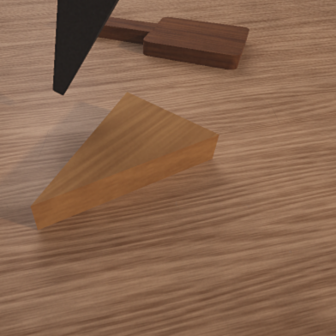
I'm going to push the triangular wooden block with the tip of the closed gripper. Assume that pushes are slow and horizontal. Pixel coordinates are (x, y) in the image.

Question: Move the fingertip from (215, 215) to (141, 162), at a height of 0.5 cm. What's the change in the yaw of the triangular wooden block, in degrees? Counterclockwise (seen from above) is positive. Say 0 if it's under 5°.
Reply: 0
